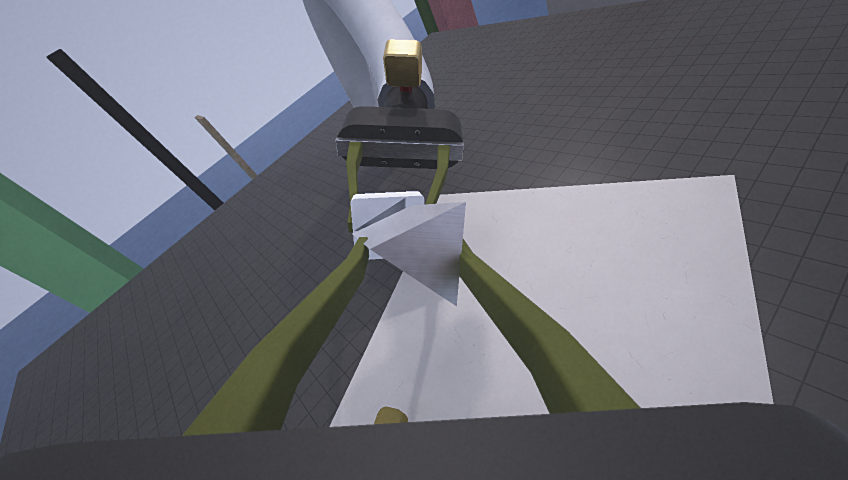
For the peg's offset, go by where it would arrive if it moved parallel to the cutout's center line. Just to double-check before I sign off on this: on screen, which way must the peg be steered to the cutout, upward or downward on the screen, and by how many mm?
Downward, 1.2 mm
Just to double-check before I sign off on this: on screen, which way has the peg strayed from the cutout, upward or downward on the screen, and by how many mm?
Upward, 1.2 mm
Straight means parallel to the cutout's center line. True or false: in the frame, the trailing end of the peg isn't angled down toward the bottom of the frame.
True
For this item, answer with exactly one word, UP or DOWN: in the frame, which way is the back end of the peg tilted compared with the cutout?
UP
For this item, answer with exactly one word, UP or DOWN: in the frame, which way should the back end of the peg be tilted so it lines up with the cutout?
DOWN
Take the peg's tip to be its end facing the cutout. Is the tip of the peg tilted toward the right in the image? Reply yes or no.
no
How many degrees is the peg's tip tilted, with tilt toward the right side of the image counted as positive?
-8°
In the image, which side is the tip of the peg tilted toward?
Left
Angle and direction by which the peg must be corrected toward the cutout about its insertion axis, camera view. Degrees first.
9° counterclockwise
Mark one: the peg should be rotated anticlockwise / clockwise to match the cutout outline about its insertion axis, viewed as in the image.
anticlockwise
